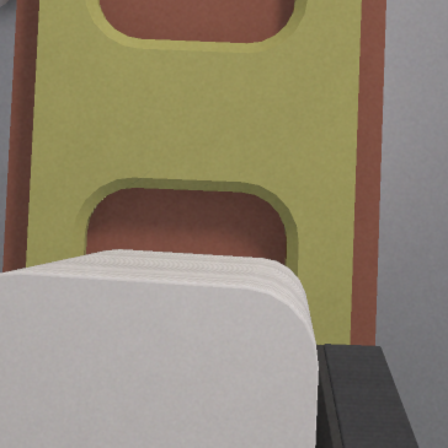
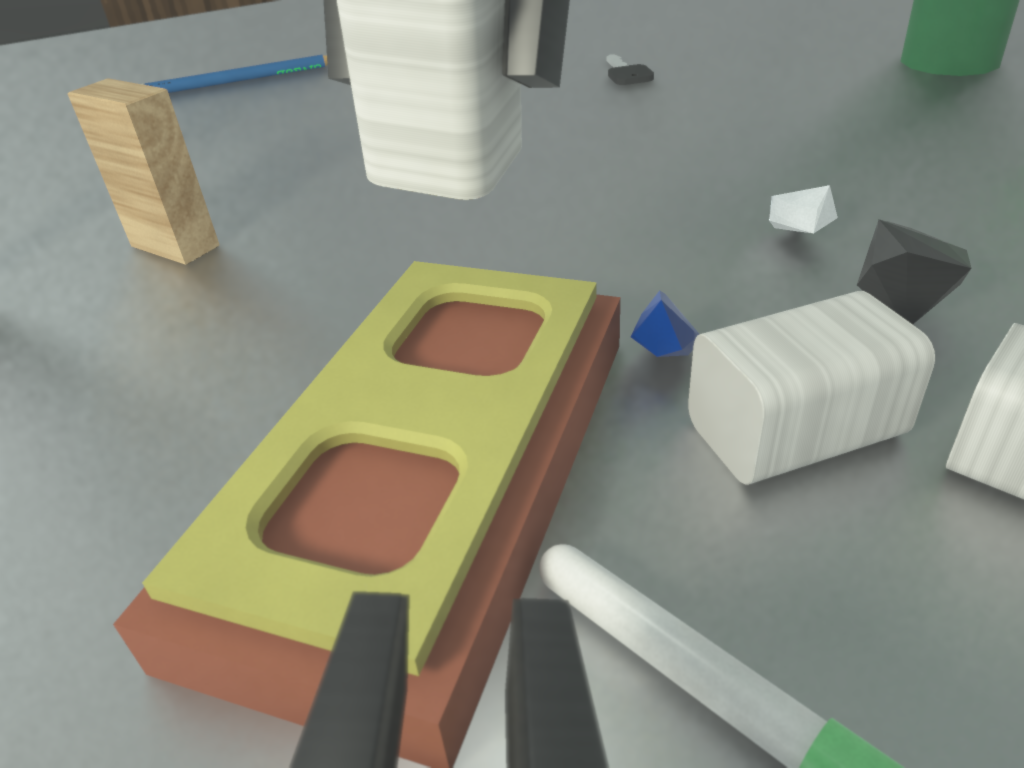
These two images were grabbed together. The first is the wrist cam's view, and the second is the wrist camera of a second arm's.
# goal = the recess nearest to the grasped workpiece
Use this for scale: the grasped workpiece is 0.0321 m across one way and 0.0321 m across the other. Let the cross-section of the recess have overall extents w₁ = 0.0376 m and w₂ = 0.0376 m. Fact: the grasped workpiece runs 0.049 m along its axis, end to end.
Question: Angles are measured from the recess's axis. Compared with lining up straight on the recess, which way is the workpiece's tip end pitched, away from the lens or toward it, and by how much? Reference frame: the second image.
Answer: Away from the lens, 6°

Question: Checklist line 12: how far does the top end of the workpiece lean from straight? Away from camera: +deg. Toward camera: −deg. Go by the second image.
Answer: -6°

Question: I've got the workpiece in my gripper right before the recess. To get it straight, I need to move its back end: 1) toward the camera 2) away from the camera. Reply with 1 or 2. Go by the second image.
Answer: 2

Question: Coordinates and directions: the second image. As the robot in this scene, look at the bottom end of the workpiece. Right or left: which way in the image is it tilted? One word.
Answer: left

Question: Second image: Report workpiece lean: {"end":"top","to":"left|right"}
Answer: {"end":"top","to":"right"}

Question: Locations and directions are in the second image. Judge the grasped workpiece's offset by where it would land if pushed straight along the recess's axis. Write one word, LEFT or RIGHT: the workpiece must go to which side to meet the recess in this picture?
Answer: RIGHT

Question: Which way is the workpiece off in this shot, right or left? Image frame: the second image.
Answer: It's off to the left.

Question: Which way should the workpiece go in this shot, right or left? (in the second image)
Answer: It should go right.

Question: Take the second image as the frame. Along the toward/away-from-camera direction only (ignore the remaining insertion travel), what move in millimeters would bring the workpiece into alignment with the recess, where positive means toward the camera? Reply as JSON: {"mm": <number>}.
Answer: {"mm": 3.2}
